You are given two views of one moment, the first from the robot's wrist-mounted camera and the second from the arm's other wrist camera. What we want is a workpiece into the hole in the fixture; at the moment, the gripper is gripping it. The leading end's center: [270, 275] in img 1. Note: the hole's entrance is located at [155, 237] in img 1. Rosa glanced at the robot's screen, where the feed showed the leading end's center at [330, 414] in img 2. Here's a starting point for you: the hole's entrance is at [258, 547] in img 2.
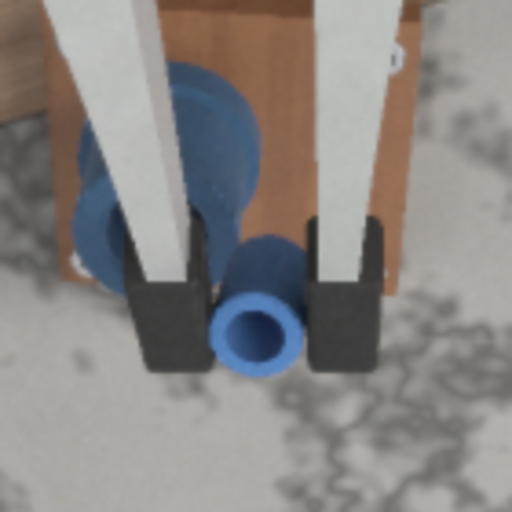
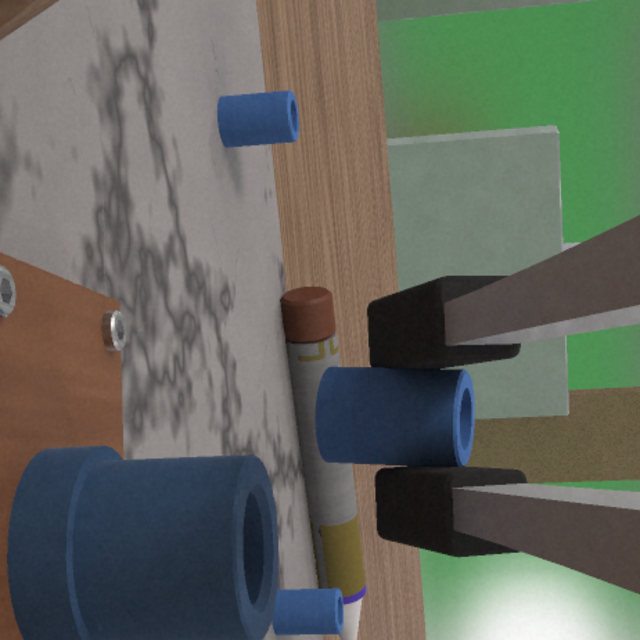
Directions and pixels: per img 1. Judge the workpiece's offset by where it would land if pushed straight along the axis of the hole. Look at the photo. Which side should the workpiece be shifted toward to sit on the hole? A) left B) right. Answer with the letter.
A
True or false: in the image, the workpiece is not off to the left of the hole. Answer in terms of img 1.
True
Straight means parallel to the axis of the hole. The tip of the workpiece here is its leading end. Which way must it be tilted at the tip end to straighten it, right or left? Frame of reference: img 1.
left
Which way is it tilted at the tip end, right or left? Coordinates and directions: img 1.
right
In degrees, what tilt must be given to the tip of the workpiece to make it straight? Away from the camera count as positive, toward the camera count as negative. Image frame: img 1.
-7°
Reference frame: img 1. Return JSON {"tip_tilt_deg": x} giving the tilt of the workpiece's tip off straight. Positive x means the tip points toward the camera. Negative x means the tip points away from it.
{"tip_tilt_deg": -7}
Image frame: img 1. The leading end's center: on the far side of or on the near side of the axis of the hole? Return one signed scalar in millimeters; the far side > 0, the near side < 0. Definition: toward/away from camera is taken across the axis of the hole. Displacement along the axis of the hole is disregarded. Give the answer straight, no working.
-2.9
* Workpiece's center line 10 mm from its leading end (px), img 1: [262, 308]
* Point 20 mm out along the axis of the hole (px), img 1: [141, 318]
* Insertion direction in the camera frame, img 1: [0.00, -0.59, 0.80]
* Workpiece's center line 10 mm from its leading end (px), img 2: [405, 417]
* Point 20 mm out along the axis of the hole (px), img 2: [411, 543]
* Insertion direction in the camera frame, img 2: [-0.99, 0.04, 0.16]
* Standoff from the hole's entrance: 10.3 mm
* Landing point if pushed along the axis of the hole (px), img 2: [252, 418]
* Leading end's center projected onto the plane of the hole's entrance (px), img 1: [272, 234]
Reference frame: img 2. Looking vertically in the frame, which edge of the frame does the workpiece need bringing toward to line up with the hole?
The bottom edge
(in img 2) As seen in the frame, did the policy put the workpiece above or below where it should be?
Above
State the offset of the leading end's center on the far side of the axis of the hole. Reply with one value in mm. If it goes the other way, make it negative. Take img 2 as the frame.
-1.3
